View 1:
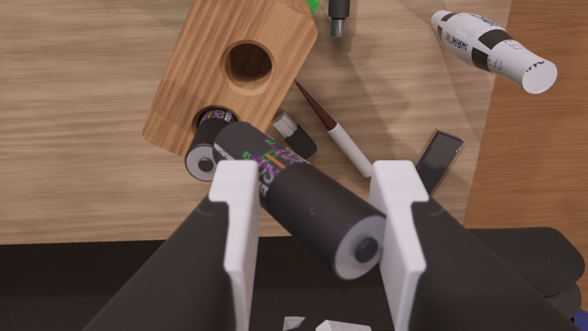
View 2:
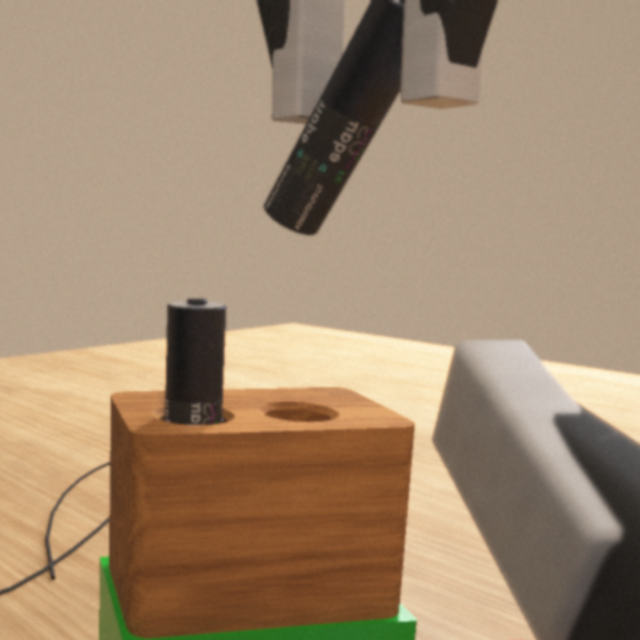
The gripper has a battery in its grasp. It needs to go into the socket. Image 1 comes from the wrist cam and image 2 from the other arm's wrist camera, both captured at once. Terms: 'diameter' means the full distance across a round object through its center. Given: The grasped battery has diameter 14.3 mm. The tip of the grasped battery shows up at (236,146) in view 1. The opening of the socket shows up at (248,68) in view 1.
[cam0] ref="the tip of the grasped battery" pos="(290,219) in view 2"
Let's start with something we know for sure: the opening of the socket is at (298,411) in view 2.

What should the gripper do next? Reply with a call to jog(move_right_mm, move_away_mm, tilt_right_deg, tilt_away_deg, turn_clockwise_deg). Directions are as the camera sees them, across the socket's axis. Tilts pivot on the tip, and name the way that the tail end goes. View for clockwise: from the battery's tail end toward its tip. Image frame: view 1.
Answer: jog(-2.3, -6.8, -31, 11, 0)

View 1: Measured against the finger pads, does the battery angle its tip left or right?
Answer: Left

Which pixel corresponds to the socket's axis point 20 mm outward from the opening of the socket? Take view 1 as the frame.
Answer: (243,86)

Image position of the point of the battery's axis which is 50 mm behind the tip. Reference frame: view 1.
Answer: (364,248)

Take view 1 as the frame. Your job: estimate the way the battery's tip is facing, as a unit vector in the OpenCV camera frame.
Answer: [-0.55, -0.40, 0.73]

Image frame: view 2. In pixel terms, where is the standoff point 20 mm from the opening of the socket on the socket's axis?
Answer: (302,332)

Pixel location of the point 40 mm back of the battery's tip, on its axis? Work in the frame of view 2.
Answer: (381,54)

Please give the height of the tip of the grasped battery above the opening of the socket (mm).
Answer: 47.5 mm

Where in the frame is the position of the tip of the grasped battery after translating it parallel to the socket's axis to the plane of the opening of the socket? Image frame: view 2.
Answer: (279,415)

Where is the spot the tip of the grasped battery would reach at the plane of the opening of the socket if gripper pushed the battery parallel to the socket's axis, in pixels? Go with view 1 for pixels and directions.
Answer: (250,87)

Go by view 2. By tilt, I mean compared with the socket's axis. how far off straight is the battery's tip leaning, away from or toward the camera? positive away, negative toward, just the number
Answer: +22°

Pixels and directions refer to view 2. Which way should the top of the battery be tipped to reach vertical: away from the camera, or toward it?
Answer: away
